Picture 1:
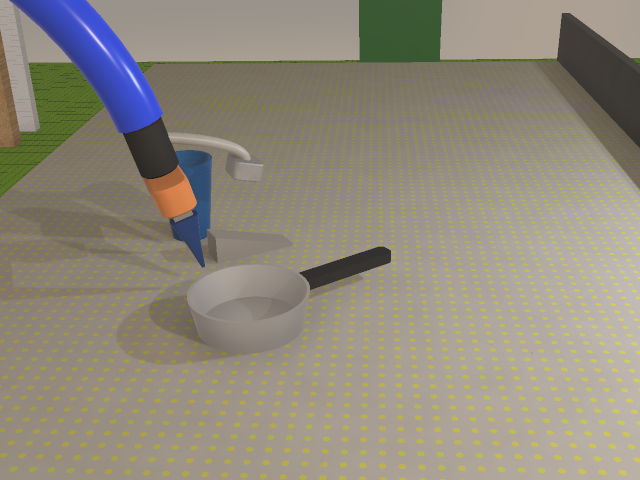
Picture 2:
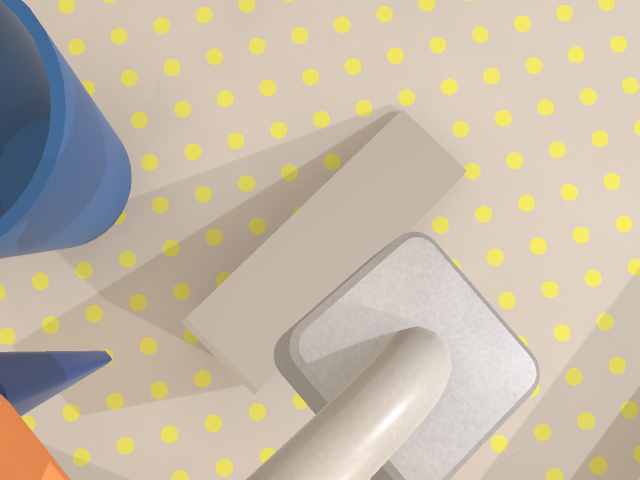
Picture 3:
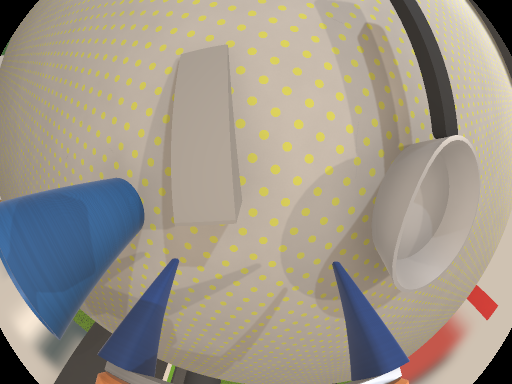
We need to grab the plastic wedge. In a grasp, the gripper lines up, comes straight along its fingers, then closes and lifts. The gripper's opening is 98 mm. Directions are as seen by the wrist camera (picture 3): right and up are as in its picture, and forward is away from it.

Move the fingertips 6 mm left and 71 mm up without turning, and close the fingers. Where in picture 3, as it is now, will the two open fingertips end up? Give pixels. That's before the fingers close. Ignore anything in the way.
[168, 148] and [325, 149]

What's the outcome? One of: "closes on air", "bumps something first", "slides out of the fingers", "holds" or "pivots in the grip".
holds

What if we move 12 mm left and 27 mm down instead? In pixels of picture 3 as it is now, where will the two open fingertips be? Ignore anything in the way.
[169, 293] and [311, 300]

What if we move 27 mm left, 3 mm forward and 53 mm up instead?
[143, 177] and [292, 178]
